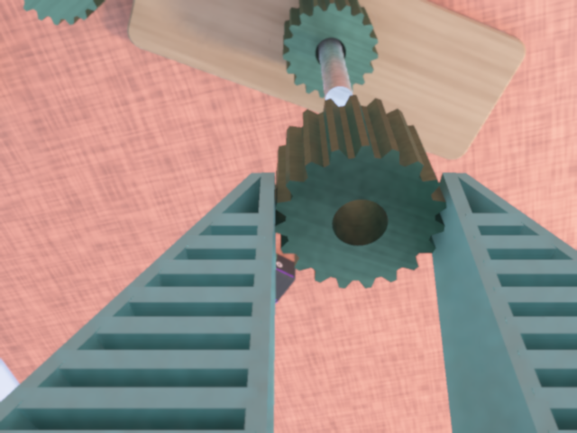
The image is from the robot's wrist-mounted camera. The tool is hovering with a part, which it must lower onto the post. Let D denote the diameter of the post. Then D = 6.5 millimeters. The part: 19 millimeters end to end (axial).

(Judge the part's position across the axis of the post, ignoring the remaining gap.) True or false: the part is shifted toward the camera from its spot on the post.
True
